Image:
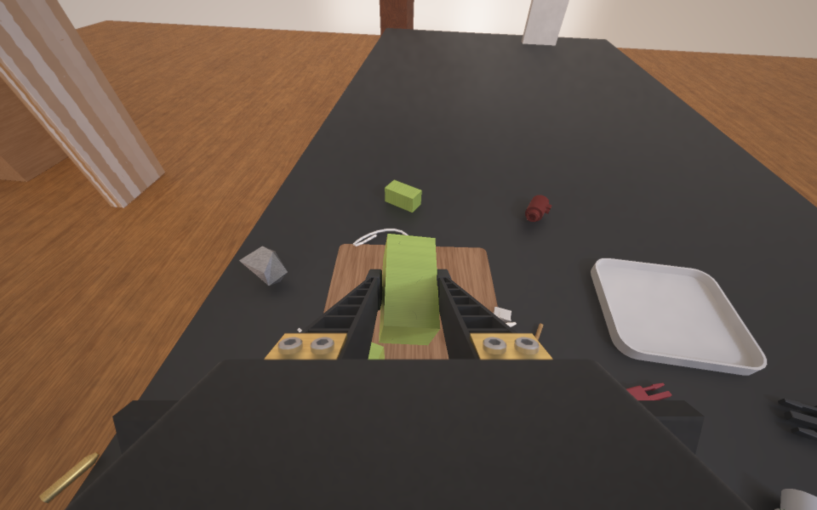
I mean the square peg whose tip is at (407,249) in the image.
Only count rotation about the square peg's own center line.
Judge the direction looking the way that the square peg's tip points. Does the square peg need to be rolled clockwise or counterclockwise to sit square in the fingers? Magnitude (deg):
Counterclockwise, 9°
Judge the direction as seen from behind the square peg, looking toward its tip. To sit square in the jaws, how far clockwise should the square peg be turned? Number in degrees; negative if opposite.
-9
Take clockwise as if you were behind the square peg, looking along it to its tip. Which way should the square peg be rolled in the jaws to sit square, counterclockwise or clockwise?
Counterclockwise
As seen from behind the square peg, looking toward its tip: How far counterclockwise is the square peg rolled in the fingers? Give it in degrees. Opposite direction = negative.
-9
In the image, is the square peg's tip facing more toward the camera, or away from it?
Away
